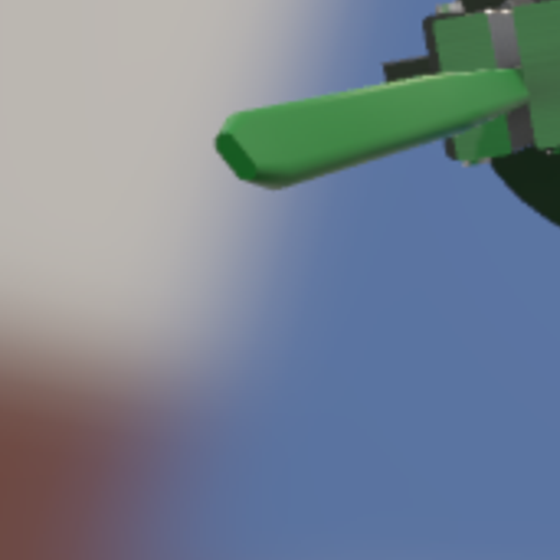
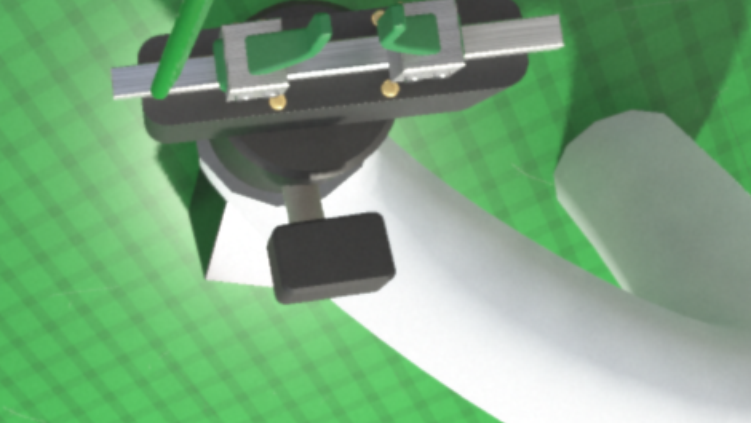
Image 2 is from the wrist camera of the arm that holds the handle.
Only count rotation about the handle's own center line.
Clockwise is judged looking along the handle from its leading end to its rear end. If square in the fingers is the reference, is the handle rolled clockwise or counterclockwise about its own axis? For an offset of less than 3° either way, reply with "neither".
Counterclockwise
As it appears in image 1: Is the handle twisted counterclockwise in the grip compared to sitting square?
Yes
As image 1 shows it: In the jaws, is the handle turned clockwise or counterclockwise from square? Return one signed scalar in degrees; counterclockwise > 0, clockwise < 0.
30
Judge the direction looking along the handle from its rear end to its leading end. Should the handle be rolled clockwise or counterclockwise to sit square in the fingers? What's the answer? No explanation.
Counterclockwise
